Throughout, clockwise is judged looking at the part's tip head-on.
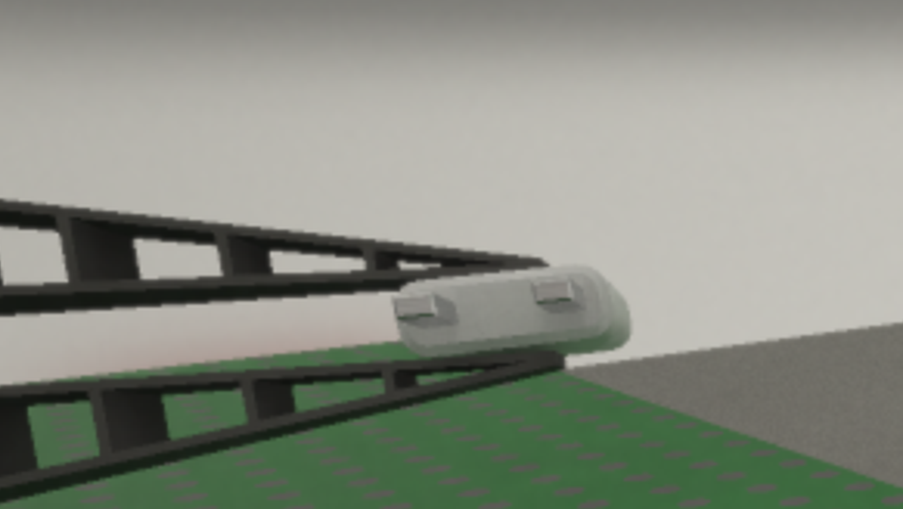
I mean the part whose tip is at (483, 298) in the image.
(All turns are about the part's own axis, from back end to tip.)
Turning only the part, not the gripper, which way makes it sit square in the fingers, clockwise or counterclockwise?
clockwise
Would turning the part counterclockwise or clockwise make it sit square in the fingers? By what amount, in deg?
3 deg clockwise
